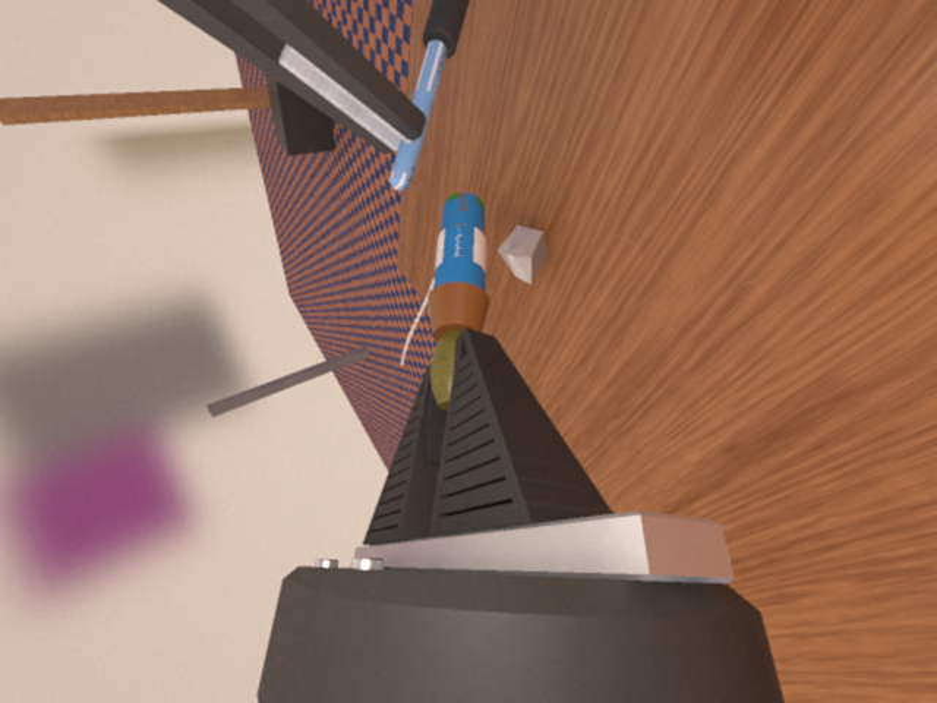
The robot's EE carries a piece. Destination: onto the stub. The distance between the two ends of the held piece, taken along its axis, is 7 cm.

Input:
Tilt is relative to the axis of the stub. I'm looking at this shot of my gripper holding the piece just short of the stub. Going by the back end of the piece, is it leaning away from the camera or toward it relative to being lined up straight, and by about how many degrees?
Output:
Toward the camera, 25°
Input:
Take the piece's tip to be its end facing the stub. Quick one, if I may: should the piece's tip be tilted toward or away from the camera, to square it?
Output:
Toward
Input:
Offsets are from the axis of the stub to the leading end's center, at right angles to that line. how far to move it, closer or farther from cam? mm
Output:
farther, 12.8 mm
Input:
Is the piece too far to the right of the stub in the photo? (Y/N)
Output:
Y
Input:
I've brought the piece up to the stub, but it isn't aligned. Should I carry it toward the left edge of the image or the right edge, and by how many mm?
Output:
The left edge, 23.1 mm
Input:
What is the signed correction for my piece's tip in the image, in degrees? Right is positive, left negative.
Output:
6°
